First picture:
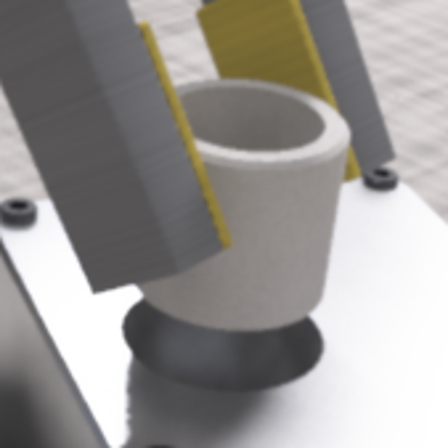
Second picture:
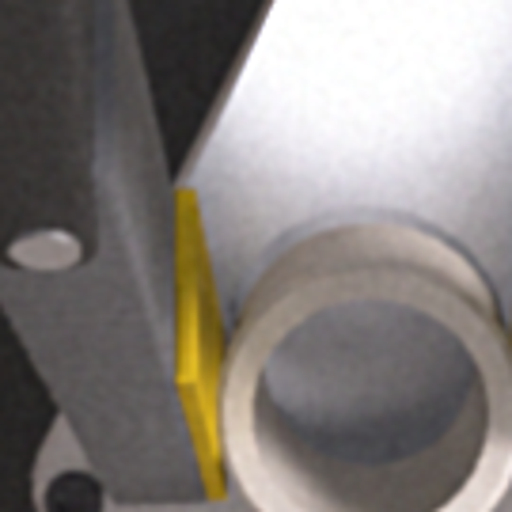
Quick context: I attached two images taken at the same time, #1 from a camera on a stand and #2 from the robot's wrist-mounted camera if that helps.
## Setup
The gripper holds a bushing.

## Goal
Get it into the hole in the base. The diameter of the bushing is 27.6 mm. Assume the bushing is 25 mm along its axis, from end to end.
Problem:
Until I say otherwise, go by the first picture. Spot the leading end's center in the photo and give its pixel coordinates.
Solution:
[227, 278]
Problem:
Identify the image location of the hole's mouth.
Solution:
[222, 333]
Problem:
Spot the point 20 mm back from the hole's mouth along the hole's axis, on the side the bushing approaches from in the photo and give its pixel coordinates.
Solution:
[237, 210]
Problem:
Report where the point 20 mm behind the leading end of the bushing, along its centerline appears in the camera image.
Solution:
[243, 149]
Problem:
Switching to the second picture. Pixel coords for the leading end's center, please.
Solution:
[369, 363]
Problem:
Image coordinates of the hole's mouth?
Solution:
[365, 351]
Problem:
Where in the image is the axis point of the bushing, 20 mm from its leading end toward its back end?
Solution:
[370, 407]
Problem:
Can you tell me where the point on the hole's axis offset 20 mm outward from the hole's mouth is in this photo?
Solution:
[366, 391]
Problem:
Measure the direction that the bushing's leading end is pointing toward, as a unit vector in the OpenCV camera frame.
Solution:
[0.00, -0.36, 0.93]
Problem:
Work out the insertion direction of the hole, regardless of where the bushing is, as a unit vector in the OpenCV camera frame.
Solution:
[-0.01, -0.36, 0.93]
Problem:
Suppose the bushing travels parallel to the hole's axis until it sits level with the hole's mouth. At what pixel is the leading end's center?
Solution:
[368, 346]
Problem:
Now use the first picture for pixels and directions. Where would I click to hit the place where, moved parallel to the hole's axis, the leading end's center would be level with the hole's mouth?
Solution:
[221, 331]
